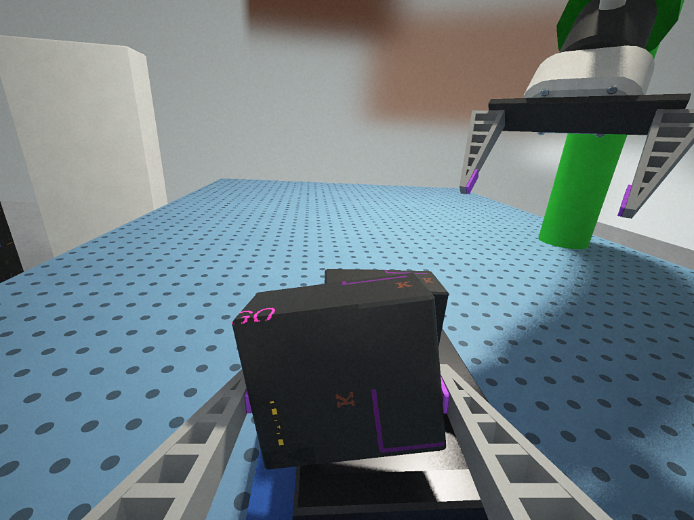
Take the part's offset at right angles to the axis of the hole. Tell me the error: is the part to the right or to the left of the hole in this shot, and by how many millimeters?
To the left, 16 millimeters
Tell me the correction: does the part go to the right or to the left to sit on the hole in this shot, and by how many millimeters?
To the right, 16 millimeters
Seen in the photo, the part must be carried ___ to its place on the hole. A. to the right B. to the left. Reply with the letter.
A
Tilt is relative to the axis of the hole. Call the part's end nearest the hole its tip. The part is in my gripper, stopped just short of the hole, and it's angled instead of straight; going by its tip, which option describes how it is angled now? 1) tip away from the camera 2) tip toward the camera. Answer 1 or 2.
2
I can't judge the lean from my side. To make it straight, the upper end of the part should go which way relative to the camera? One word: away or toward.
toward
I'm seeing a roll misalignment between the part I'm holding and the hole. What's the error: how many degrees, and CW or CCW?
4° CW
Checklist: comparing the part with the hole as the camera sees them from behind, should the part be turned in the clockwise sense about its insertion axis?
No
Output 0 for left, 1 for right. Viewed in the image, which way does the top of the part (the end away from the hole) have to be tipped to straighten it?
1
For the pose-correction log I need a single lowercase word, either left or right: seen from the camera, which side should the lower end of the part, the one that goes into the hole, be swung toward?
left
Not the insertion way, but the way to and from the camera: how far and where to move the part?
10 mm farther from the camera
